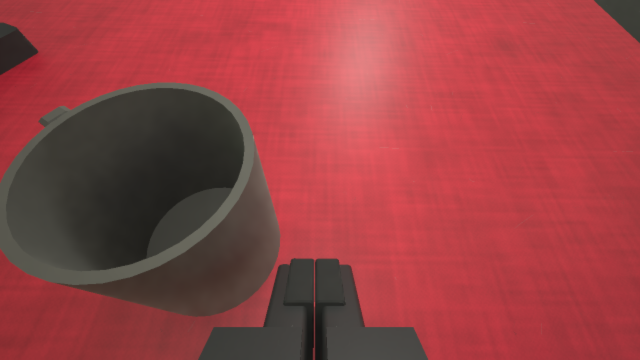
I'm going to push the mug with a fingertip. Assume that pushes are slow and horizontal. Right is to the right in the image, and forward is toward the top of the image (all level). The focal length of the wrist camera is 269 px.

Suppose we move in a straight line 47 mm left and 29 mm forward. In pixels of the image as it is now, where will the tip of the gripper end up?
[203, 216]

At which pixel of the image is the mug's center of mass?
[182, 213]

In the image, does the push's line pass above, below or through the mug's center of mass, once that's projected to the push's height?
Through it

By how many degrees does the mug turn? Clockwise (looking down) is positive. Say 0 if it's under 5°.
0
